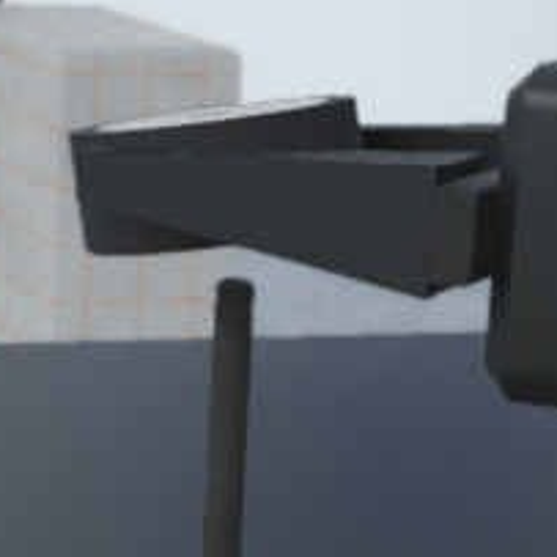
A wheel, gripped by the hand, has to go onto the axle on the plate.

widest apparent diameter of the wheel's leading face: 288 px
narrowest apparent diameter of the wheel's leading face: 25 px

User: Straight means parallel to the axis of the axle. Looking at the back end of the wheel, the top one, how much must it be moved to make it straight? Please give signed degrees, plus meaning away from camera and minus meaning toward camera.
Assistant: -4°

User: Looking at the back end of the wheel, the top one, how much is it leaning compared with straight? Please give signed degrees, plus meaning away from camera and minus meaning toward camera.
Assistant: +4°

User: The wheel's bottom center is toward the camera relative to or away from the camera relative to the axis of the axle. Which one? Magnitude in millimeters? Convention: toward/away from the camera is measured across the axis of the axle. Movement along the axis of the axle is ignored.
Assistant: Unclear from this view: somewhere between 5.0 mm toward and 5.0 mm away. I'd look again from closer, or from another side.
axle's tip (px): [235, 279]

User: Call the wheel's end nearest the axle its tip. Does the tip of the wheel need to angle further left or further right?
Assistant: Further left

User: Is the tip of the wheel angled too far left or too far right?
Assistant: Too far right
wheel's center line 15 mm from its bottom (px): [214, 131]
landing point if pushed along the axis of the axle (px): [226, 278]
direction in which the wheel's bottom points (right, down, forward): [0.12, 0.98, 0.16]
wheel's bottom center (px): [229, 234]
